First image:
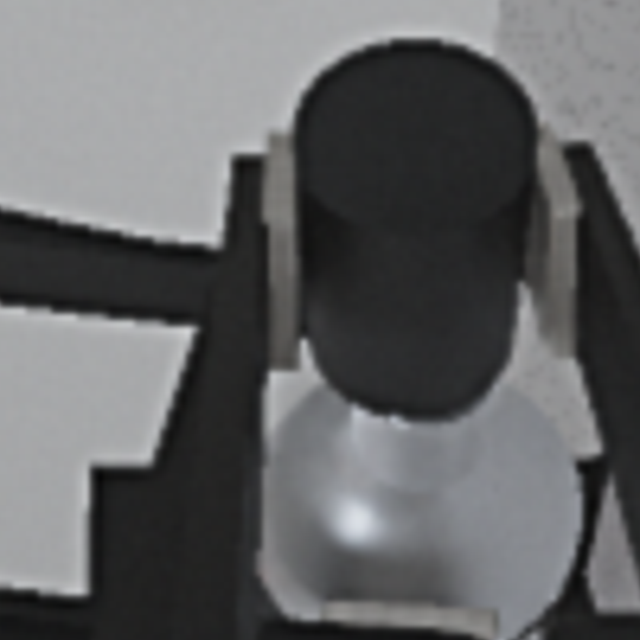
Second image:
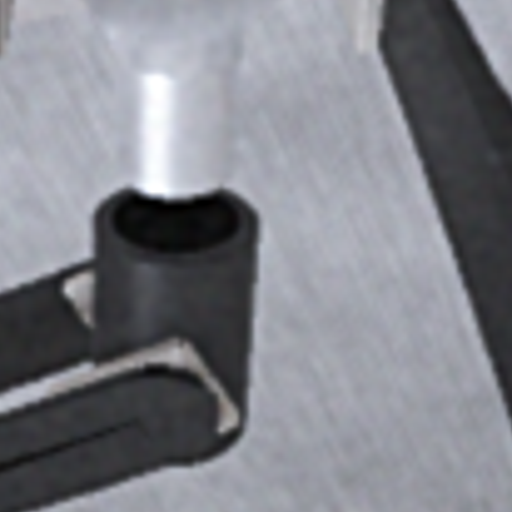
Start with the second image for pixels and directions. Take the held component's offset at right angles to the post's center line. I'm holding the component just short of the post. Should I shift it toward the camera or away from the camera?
I should shift it away from the camera.
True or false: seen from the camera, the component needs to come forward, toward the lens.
False
